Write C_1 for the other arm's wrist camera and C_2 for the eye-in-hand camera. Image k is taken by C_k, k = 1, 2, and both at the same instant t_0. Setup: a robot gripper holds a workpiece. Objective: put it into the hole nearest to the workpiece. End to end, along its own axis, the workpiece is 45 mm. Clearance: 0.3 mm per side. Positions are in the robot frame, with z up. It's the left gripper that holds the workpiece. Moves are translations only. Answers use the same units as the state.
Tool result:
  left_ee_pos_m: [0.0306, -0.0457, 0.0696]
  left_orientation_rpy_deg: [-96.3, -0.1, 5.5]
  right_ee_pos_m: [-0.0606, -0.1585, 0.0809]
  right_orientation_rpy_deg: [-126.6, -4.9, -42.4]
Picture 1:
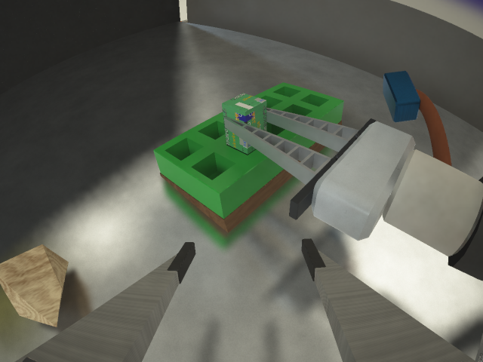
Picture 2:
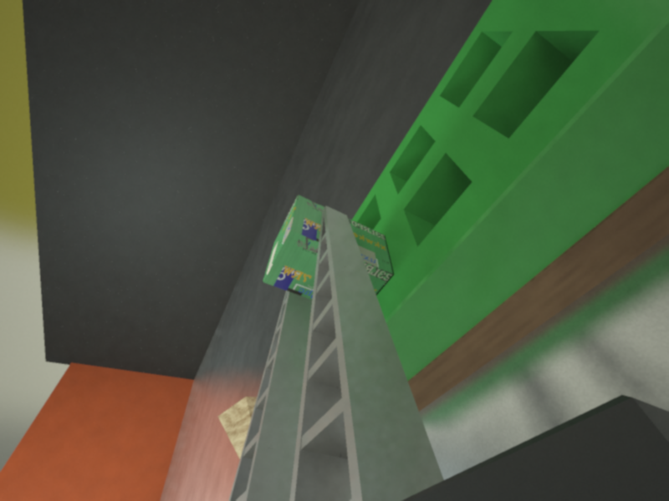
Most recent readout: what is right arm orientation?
[-126.6, -4.9, -42.4]
